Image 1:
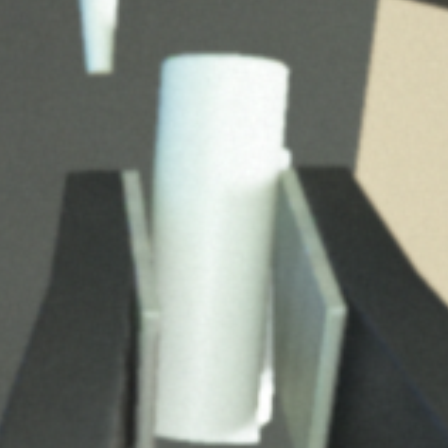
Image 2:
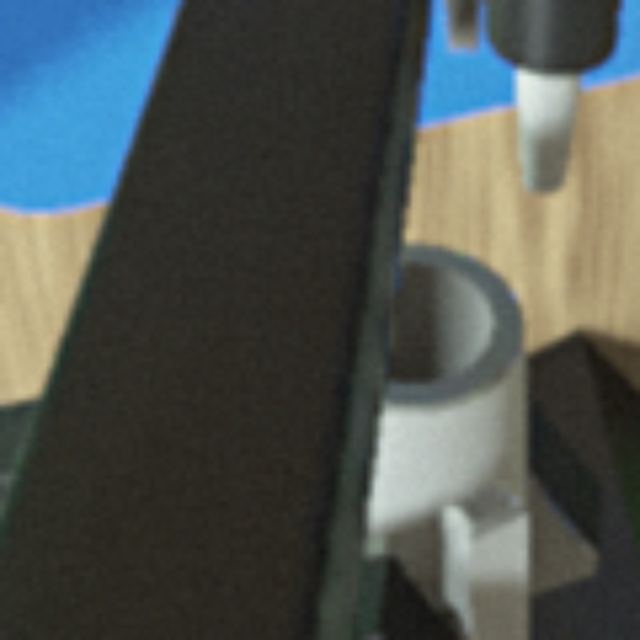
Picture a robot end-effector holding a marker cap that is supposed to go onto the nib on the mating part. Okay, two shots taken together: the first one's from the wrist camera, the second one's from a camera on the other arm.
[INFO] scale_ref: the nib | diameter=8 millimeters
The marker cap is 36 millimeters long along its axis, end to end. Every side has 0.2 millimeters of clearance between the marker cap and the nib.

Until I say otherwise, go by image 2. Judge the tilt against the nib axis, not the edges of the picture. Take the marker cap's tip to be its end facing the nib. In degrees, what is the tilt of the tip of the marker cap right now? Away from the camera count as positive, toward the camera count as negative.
-5°
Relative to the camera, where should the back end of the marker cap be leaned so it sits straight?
Toward the camera
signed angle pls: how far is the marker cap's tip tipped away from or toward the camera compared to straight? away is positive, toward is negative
-5°
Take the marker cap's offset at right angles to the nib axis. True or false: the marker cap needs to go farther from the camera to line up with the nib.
True
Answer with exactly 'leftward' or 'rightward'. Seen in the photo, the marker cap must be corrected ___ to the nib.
rightward
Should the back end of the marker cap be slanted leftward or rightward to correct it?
It should be slanted leftward.
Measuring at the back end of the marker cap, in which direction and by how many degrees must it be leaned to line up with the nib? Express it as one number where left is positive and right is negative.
+2°
